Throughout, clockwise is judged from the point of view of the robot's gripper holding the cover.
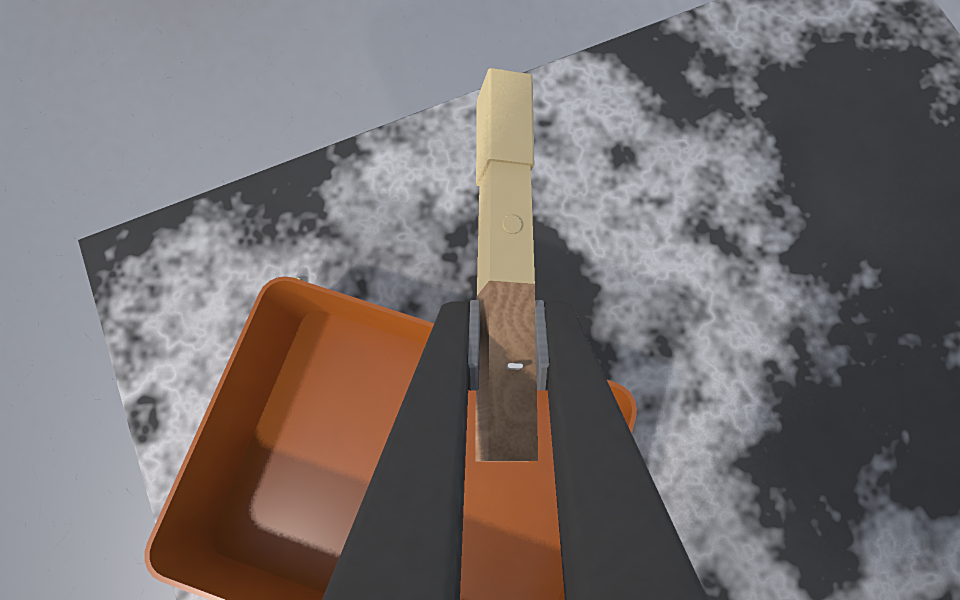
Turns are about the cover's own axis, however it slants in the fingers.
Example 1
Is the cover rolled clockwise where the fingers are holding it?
Yes

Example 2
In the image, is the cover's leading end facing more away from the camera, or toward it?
Away
